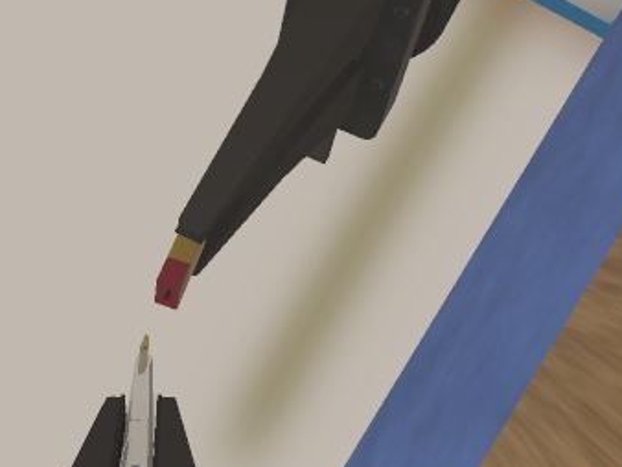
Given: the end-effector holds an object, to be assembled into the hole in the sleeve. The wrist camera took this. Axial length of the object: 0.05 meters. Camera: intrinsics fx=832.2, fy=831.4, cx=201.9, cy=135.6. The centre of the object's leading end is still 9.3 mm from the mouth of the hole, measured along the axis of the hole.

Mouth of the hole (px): (167, 294)
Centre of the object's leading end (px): (145, 340)
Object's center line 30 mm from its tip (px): (138, 433)
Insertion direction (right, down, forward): [0.31, -0.64, 0.70]
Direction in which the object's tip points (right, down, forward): [-0.01, -0.52, 0.85]
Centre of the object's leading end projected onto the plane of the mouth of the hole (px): (157, 313)
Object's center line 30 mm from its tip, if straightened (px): (99, 441)
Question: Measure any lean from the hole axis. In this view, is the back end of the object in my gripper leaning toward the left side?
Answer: No
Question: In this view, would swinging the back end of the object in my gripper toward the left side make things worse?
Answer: No
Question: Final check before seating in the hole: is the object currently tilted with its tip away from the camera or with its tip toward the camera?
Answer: It is tilted with its tip 17° away from the camera.
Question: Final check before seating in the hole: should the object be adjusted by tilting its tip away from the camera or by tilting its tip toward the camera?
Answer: It should be adjusted by tilting its tip 17° toward the camera.
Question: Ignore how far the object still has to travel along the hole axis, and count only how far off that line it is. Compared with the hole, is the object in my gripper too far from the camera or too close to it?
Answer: It's too far from the camera.
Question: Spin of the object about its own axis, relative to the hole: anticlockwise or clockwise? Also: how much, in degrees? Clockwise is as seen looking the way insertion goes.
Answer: Unclear from this view: somewhere between 39° clockwise and 1° clockwise. A closer look or another angle would help.
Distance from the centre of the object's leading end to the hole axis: 1.03 cm
